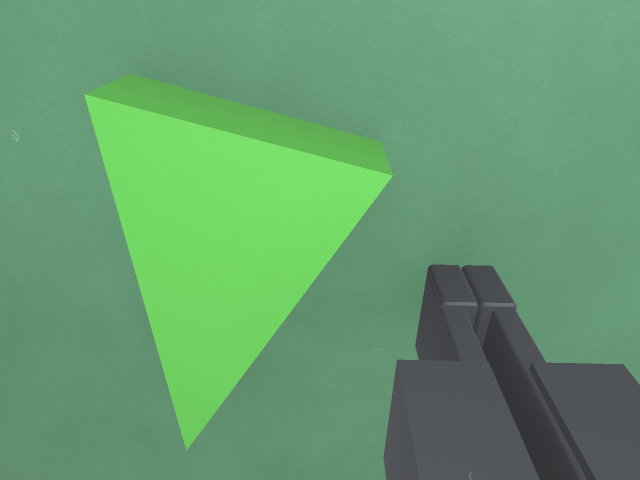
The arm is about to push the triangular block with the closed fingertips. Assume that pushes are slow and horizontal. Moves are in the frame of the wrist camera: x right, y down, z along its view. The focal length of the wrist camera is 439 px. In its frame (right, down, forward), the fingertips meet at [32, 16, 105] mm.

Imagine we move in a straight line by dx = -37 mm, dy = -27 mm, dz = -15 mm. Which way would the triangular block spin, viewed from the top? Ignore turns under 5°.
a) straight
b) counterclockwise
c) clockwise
b

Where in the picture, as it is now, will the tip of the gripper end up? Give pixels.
[295, 187]

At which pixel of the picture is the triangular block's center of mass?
[228, 249]

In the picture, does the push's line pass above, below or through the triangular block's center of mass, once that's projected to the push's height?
Above it
